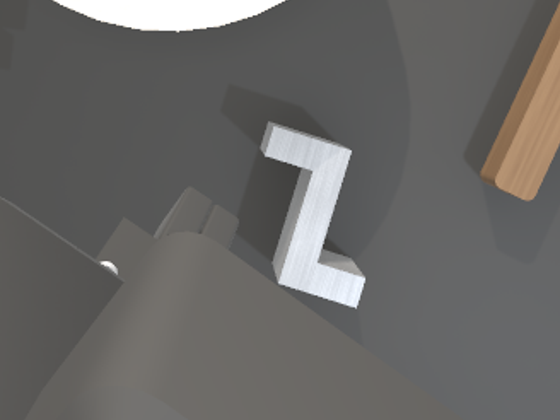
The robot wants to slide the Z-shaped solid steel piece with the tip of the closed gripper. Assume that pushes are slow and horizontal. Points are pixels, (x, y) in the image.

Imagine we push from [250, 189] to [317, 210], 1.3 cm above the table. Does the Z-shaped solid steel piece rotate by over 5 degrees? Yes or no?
No
